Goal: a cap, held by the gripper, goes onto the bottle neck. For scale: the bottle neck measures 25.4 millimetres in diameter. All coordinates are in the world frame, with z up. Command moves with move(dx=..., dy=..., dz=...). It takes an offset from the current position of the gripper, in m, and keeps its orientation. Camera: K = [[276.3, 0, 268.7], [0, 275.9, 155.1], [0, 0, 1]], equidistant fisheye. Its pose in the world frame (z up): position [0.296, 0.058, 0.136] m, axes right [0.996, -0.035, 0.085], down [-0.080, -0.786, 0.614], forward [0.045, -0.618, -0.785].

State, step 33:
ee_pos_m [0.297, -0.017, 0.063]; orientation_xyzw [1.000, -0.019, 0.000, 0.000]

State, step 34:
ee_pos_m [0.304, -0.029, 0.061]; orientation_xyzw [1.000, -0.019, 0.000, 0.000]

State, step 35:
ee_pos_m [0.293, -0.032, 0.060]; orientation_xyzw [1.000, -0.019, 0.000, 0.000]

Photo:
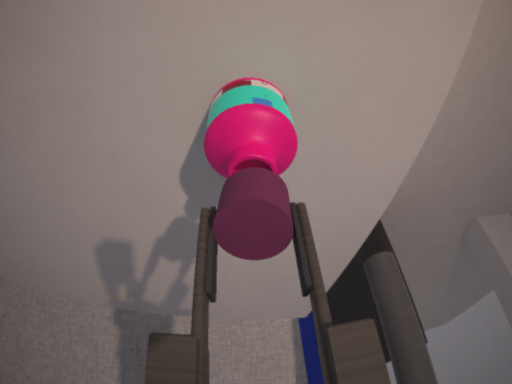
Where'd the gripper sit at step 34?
[0.304, -0.029, 0.061]

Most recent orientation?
[1.000, -0.019, 0.000, 0.000]

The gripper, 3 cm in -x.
move(dx=-0.030, dy=0.000, dz=0.000)
